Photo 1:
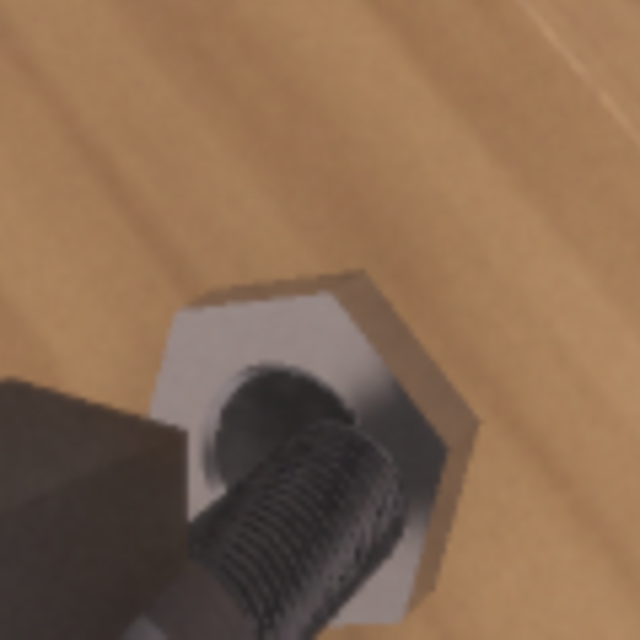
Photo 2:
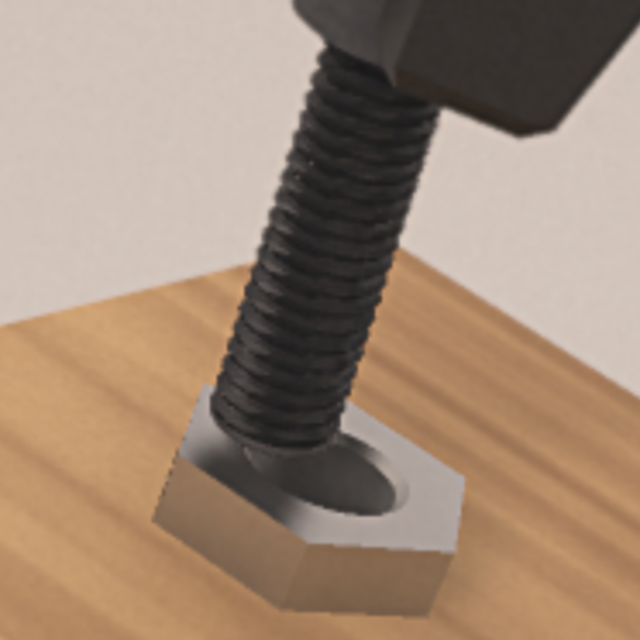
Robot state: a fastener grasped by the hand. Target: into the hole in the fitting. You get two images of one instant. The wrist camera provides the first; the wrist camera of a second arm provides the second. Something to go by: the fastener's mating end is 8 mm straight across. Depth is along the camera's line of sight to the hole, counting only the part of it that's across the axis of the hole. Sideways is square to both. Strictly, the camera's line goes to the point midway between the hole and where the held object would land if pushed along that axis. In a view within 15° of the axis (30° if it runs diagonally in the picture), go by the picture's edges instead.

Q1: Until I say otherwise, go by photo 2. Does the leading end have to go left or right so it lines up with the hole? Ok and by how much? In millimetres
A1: Right, 4 mm

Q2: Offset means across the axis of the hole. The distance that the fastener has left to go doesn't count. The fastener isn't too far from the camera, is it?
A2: No, it isn't.

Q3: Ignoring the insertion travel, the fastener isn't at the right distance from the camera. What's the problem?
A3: It's too close to the camera.

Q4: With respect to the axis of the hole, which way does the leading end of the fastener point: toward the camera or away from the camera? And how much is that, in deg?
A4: Away, 3°

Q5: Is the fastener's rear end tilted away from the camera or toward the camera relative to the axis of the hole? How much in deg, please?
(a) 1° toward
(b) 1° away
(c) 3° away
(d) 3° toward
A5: d

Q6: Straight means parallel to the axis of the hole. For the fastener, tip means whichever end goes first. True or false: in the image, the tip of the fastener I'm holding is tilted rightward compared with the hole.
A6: True

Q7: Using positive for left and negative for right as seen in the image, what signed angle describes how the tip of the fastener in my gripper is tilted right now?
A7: -3°

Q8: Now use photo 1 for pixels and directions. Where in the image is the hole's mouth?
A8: [285, 462]

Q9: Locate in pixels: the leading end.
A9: [341, 494]

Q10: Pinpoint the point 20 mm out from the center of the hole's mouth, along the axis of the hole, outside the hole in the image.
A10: [115, 594]

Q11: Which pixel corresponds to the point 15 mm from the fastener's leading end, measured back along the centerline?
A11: [240, 591]

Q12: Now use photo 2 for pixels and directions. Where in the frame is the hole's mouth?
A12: [326, 466]

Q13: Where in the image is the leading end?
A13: [271, 425]

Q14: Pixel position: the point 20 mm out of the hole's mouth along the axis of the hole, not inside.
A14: [441, 182]

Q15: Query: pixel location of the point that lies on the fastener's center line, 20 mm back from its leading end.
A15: [363, 135]

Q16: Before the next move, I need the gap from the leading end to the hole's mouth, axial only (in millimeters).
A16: 2 mm

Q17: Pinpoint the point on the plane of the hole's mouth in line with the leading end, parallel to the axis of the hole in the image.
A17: [261, 448]

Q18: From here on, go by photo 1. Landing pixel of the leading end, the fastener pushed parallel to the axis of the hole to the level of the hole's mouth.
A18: [353, 484]

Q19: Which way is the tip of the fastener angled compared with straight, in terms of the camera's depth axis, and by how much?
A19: Away from the camera, 4°

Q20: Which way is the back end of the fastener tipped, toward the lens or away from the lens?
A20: Toward the lens
